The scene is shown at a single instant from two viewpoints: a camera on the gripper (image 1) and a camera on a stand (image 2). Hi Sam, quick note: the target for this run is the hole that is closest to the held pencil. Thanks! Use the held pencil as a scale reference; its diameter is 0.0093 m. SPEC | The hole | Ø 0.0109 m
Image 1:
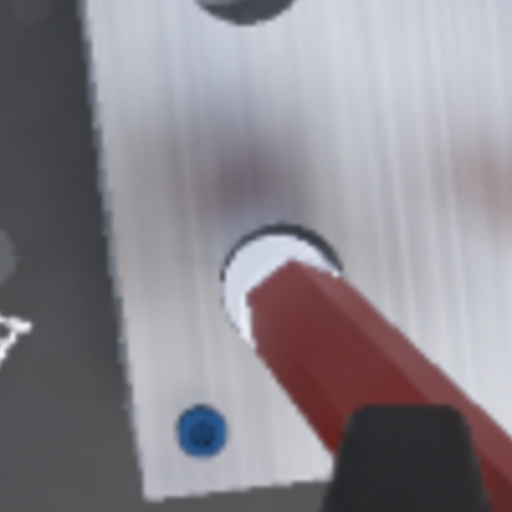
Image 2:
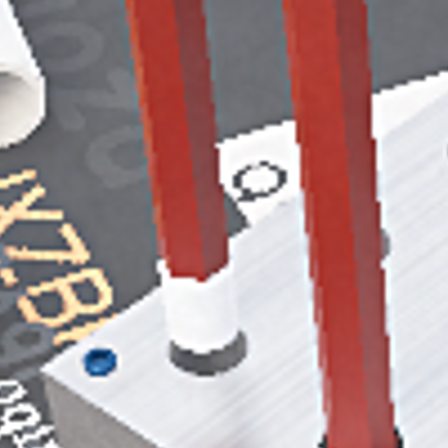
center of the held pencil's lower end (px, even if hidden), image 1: (275, 287)
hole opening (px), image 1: (282, 286)
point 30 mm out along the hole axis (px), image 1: (321, 348)
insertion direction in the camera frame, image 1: [-0.01, -0.09, 1.00]
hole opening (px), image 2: (208, 348)
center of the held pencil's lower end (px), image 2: (203, 332)
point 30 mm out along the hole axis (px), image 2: (181, 168)
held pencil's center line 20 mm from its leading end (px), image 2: (190, 217)
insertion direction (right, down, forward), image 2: [-0.03, 0.65, 0.76]
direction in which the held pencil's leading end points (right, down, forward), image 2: [-0.06, 0.62, 0.78]
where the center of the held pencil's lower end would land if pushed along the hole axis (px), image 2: (205, 344)
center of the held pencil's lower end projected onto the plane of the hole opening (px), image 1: (273, 283)

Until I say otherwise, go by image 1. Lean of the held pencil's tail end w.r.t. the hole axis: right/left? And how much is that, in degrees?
2 deg right

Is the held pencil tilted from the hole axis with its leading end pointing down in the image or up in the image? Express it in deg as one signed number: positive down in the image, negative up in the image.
0

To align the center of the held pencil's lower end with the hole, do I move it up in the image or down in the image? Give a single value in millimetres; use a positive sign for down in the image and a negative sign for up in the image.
0.2
